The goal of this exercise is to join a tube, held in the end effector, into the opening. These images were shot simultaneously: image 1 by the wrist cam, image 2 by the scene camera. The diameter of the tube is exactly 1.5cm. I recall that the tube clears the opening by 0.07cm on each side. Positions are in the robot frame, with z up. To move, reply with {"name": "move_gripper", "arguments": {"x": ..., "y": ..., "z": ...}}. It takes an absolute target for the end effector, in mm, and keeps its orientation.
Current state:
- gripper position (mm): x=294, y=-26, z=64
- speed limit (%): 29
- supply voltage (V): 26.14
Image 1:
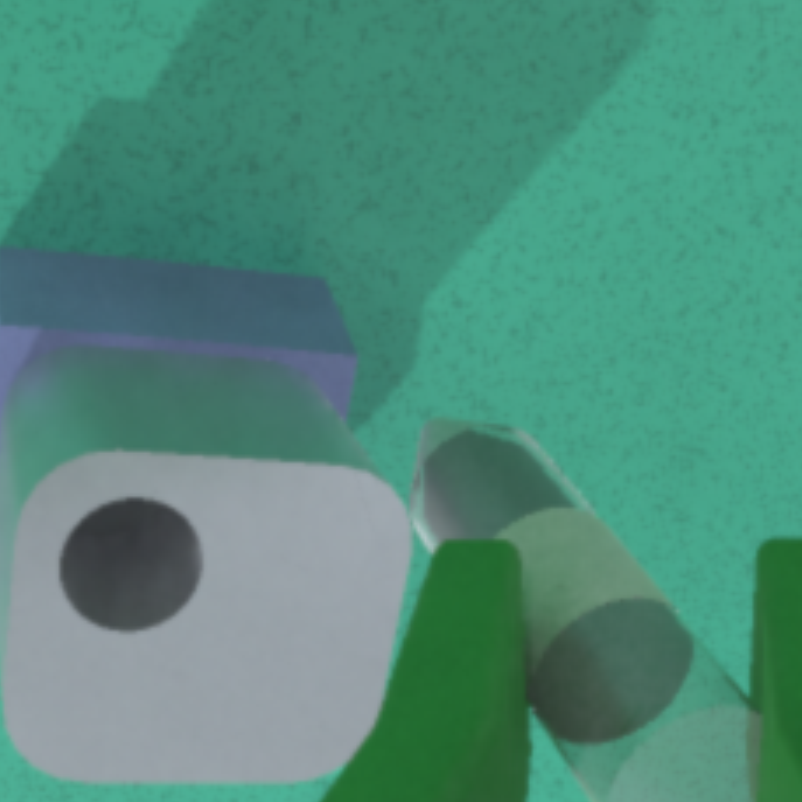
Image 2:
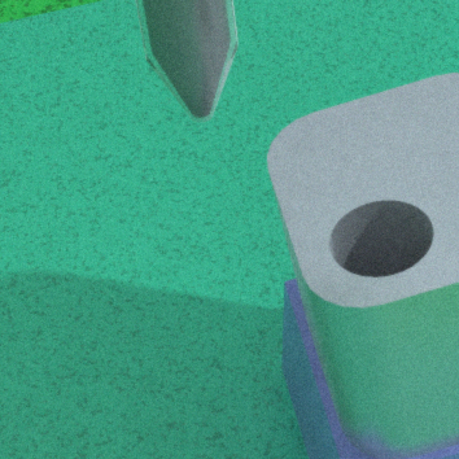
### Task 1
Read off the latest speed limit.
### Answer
29%

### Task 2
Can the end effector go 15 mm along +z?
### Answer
{"name": "move_gripper", "arguments": {"x": 294, "y": -26, "z": 79}}
